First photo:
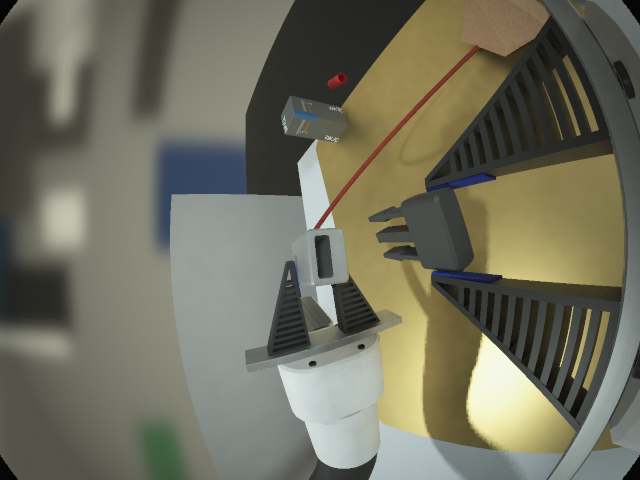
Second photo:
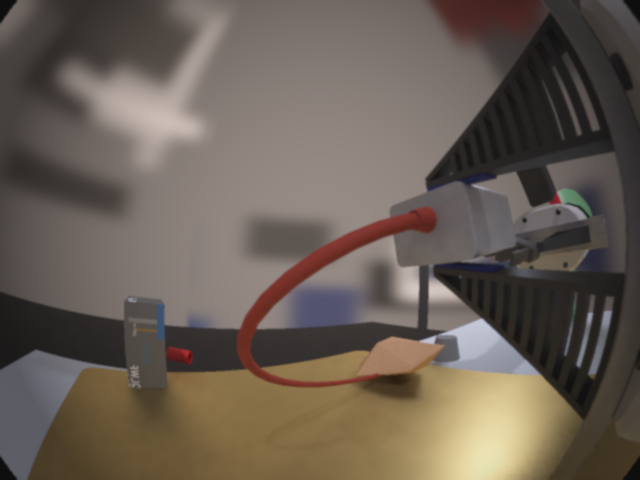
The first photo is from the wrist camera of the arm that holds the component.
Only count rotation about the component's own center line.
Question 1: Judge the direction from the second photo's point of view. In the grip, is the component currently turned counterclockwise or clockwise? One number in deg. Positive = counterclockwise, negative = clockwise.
-22
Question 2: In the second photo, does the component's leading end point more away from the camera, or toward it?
toward
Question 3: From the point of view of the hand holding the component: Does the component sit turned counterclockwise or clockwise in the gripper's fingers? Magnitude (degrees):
22° counterclockwise
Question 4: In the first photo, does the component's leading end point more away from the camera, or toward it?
away
